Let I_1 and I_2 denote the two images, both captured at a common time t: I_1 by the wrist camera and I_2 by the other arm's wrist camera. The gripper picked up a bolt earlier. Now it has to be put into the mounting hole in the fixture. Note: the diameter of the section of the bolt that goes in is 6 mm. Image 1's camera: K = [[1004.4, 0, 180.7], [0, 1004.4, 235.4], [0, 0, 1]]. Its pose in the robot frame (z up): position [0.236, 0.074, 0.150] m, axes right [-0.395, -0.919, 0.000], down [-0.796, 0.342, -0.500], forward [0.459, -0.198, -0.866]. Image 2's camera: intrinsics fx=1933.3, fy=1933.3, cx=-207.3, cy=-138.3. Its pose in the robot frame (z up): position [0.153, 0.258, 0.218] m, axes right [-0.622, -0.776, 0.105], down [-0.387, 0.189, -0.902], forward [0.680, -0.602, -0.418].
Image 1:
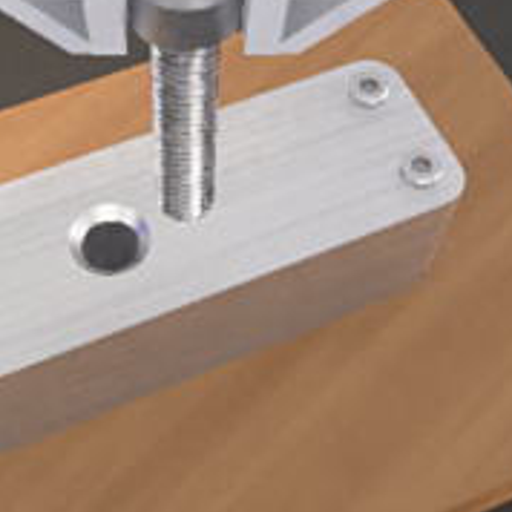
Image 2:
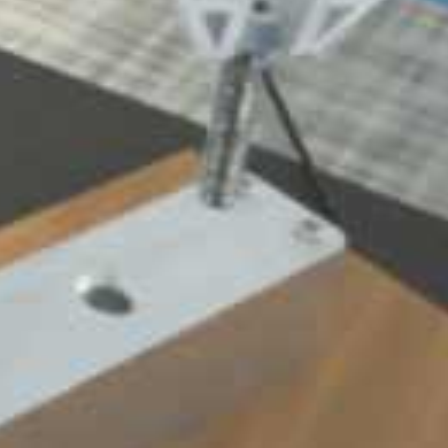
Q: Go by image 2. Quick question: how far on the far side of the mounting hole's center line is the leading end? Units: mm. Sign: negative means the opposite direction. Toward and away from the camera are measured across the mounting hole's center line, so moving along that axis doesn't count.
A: -1

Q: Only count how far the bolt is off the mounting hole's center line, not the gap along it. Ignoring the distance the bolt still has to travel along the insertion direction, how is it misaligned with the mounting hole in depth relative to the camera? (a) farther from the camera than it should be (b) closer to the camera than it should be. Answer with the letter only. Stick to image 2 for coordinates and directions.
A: b

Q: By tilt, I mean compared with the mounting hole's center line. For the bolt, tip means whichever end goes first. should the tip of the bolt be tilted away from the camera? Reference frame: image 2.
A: yes

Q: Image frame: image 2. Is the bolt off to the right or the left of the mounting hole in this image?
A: The right

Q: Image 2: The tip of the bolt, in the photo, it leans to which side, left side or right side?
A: right

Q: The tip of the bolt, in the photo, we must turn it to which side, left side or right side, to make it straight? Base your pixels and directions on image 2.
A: left
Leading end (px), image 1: [185, 199]
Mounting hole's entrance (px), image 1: [109, 239]
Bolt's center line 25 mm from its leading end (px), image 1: [185, 20]
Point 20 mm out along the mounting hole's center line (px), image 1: [98, 146]
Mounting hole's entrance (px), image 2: [109, 293]
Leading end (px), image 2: [216, 199]
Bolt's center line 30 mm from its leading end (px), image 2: [252, 13]
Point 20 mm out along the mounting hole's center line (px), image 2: [133, 183]
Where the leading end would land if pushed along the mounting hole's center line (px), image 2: [187, 320]
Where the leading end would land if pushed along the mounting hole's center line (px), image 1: [184, 294]

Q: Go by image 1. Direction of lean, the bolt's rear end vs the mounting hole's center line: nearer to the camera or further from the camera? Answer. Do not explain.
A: Further

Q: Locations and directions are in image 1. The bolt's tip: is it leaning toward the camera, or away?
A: toward
